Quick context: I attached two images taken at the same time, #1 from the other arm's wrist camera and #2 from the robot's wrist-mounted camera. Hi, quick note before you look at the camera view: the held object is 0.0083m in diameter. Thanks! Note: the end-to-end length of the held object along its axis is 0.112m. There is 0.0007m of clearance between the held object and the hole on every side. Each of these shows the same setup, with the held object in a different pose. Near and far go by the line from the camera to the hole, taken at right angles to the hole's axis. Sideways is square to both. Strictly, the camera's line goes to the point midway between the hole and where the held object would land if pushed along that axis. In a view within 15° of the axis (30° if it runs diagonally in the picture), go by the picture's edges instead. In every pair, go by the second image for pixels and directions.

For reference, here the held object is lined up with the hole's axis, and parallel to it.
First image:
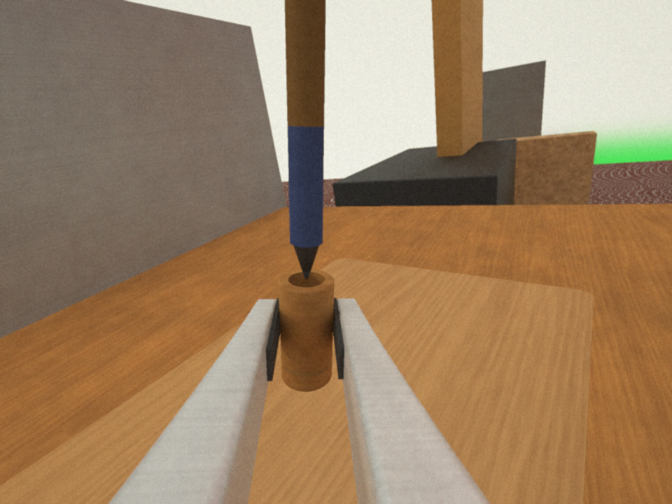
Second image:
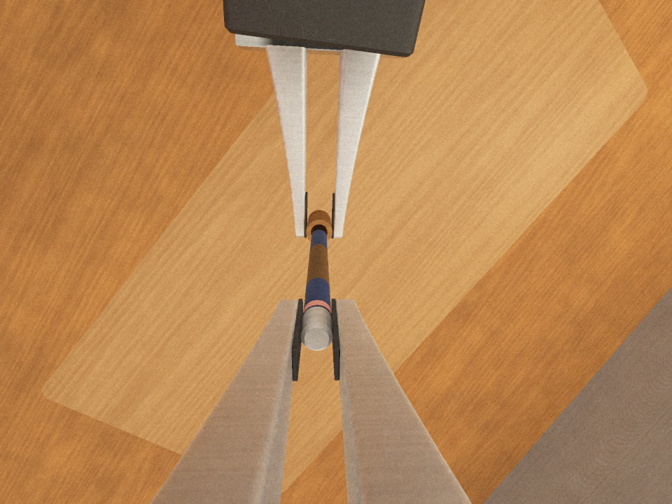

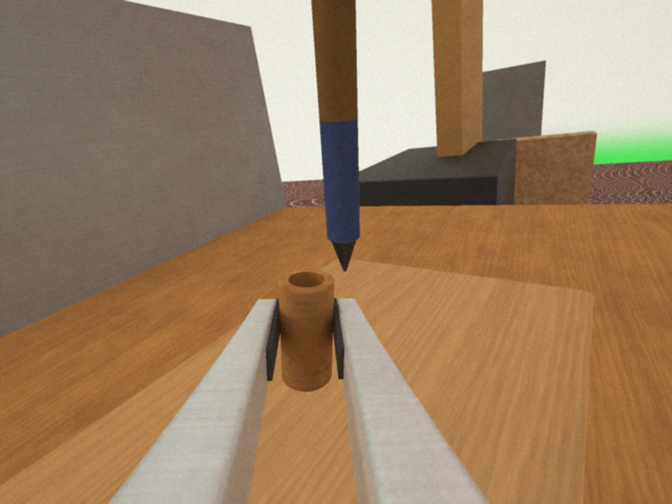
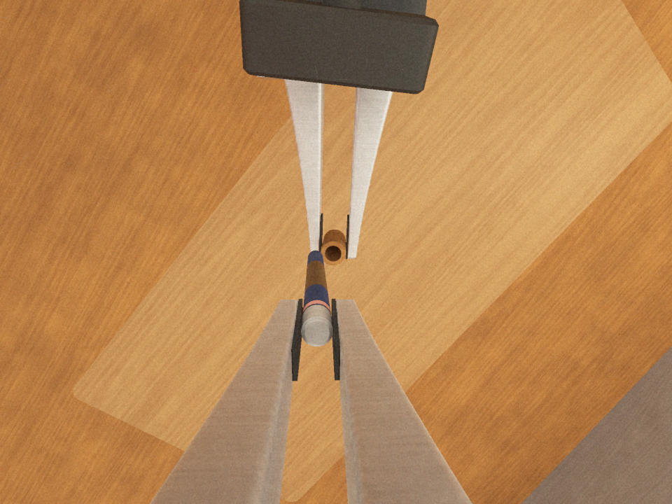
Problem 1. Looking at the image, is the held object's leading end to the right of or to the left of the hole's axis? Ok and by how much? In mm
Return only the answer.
Left, 10 mm
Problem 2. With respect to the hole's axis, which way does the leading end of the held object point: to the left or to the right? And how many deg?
Left, 4°
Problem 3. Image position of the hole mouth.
[333, 253]
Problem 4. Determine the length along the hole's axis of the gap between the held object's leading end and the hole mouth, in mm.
2 mm

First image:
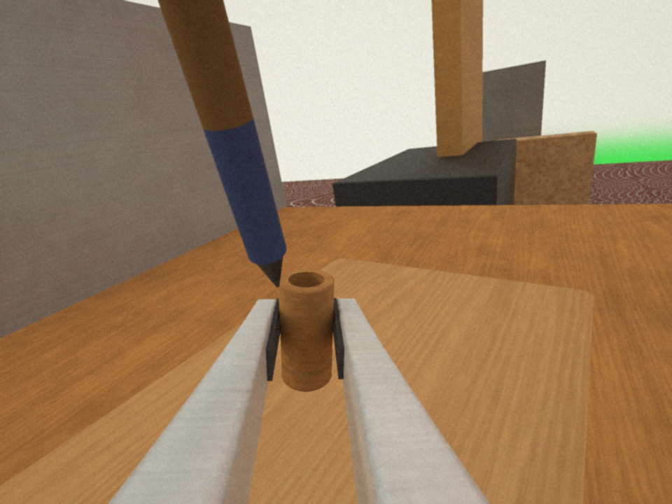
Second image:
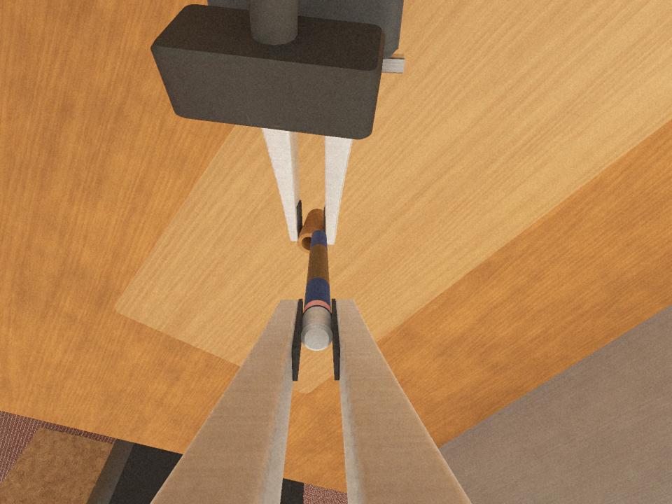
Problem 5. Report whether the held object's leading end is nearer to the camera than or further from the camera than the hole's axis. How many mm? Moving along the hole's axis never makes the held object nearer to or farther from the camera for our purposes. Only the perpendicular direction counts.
Nearer, 12 mm
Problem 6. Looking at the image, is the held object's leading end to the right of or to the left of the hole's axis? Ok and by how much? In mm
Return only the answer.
Right, 3 mm
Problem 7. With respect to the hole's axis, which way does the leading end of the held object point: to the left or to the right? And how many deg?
Left, 4°
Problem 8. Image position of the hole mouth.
[309, 243]
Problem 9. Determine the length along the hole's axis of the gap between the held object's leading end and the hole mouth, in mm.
3 mm

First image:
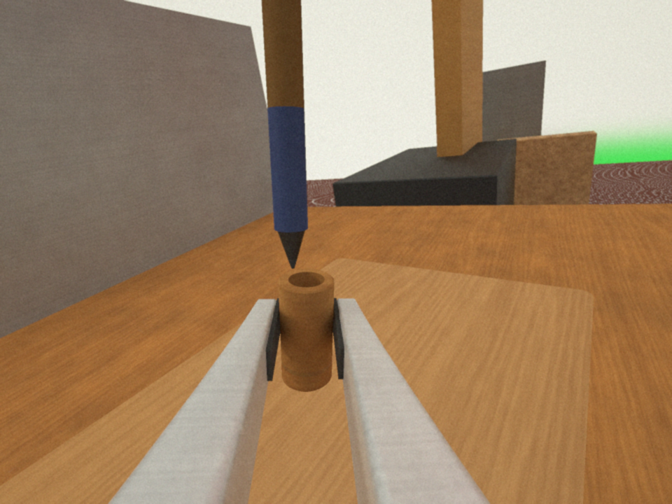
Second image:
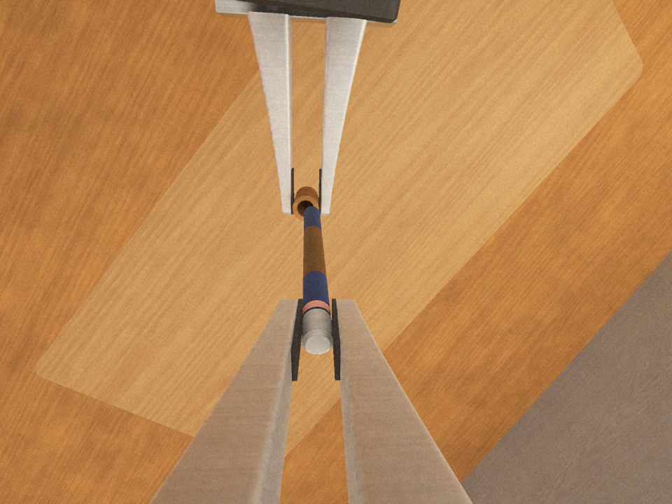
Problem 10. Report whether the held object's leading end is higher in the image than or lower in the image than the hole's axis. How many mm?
Higher, 2 mm
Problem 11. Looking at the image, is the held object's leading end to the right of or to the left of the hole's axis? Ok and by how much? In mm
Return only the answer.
Right, 3 mm
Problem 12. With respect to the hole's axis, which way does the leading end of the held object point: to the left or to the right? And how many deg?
Left, 1°
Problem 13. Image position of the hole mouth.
[305, 208]
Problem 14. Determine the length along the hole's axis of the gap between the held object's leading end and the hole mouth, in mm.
4 mm

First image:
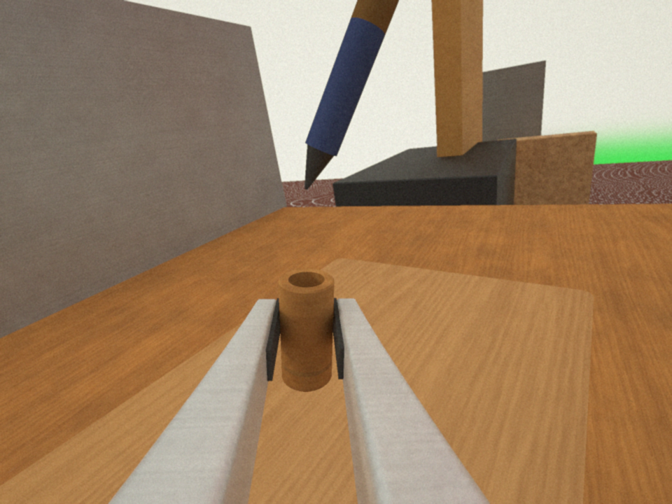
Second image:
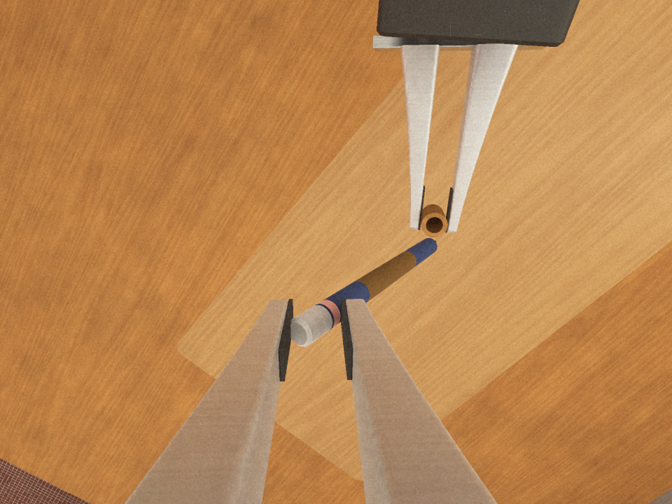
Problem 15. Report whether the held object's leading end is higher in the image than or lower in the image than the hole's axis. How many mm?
Lower, 4 mm
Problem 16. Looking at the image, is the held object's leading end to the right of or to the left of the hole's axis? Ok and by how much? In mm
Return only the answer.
0 mm
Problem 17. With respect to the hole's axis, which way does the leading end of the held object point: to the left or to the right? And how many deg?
Right, 21°
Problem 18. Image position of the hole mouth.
[434, 225]
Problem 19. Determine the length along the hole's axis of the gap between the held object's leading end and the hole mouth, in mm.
23 mm

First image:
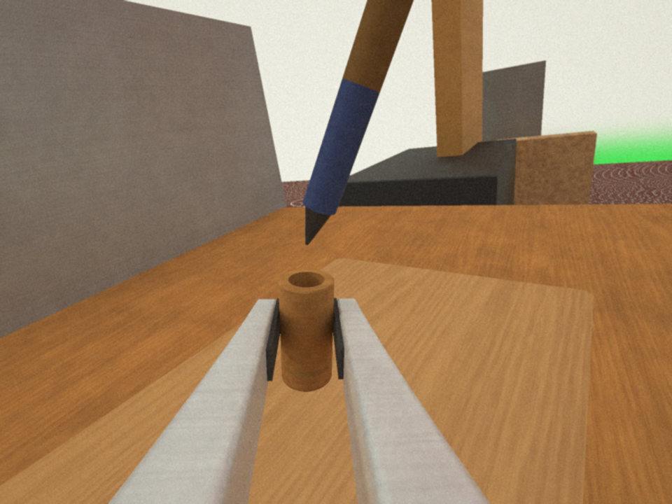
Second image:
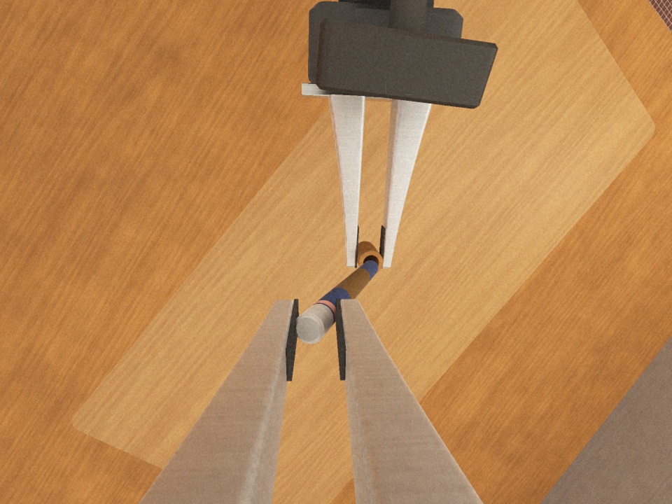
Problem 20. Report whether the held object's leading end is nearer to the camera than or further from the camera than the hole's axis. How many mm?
Nearer, 1 mm
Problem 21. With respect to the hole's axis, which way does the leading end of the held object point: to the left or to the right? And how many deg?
Right, 12°
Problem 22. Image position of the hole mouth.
[371, 262]
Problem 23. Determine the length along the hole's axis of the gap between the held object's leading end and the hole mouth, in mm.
10 mm
